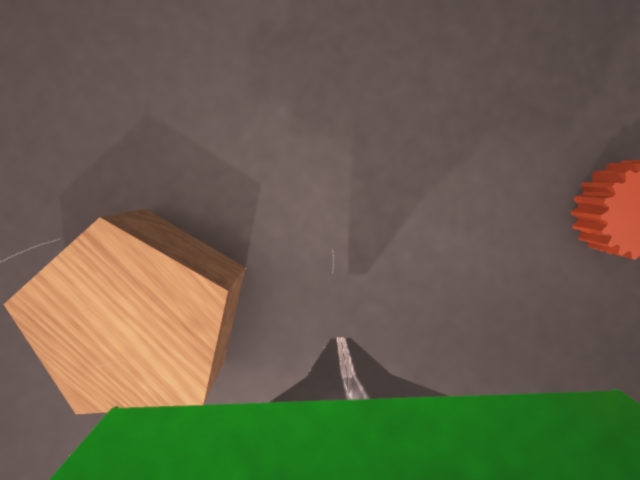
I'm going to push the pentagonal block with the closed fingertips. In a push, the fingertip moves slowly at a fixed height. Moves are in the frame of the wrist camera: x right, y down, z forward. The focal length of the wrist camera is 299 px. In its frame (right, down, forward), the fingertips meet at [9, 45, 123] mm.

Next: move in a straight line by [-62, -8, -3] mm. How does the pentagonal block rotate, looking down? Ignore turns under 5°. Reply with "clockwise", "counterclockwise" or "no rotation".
no rotation
